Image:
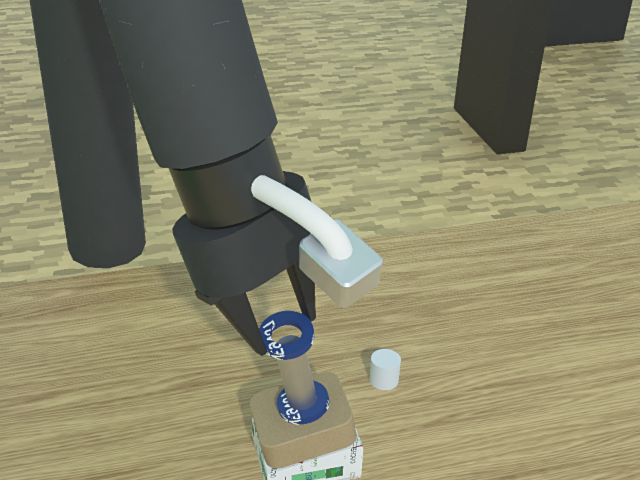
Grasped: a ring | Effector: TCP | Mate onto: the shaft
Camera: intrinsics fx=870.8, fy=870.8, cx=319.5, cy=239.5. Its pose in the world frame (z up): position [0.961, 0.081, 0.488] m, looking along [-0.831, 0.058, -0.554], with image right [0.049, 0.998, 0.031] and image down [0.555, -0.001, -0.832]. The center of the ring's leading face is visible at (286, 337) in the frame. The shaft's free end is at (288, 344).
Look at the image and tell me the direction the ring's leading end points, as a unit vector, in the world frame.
[-0.20, 0.10, -0.98]
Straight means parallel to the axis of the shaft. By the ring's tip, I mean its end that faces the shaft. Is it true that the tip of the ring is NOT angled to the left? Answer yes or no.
no
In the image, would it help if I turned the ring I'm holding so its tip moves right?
Yes
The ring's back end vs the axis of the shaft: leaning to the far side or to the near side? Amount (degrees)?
10° to the near side
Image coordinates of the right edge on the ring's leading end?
(313, 332)
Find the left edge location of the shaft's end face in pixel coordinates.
(276, 347)
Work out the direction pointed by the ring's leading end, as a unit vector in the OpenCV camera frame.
[0.06, 0.70, 0.71]
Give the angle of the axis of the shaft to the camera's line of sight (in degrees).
48
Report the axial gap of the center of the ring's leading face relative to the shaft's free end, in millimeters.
5.3
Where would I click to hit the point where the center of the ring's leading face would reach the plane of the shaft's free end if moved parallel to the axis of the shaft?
(288, 343)
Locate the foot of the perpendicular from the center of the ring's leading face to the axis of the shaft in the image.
(287, 338)
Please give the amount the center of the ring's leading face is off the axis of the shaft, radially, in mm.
0.8
